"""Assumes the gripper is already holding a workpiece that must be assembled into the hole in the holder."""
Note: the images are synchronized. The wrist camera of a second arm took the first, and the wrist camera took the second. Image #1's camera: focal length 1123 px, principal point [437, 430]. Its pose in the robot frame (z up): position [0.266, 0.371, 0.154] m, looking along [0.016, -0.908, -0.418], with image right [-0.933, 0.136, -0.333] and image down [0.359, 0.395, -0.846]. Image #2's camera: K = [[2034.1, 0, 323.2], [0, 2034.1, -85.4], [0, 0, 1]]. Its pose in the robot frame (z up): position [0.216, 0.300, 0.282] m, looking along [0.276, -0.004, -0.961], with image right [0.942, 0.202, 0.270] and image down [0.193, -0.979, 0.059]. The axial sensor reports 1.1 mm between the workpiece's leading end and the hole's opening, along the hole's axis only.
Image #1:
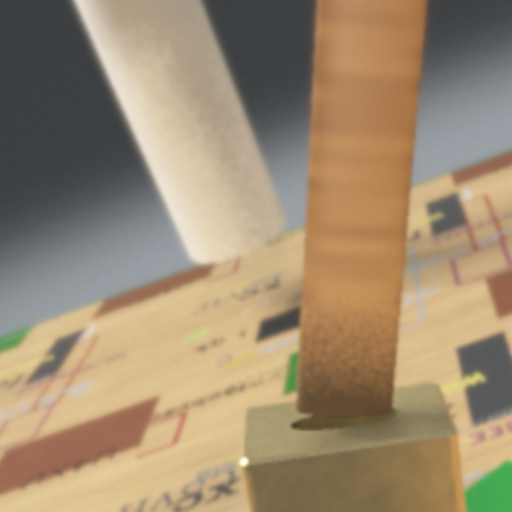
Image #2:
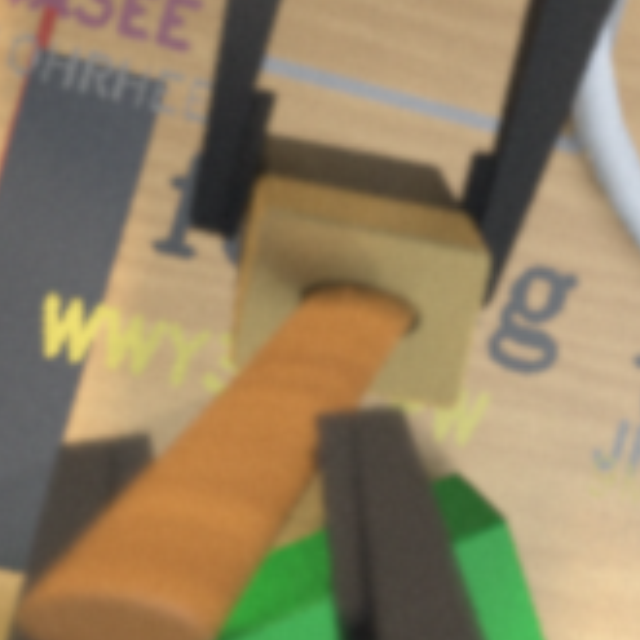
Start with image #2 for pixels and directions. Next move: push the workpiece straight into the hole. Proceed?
Not yet. Tilt the workpiece's back end 11° to the right, pivoting on its tip. Turn it 8° clockwise, as seen from its back end. Move the workpiece 0.6 mm toward the bottom of the picture. Then guide it straight in.
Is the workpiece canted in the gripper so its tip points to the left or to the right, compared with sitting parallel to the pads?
Right
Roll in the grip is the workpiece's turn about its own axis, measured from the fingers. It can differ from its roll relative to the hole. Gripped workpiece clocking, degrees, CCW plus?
-10°
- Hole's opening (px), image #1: [345, 418]
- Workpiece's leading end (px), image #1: [344, 410]
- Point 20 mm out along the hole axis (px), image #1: [318, 224]
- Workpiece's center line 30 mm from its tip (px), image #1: [365, 103]
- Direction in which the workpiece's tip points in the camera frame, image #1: [-0.09, 0.93, 0.36]
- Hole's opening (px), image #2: [359, 310]
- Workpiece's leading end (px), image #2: [361, 306]
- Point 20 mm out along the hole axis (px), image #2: [370, 366]
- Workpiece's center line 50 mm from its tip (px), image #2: [247, 453]
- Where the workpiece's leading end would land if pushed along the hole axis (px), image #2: [360, 303]
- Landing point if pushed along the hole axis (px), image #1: [345, 420]
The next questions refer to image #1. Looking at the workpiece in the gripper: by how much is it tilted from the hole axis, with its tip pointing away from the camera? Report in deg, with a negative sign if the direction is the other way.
-1
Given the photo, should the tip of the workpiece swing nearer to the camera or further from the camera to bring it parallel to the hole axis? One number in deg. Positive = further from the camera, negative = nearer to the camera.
1
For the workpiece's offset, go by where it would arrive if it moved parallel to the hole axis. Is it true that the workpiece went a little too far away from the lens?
No
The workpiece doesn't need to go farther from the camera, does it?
Yes, it does.
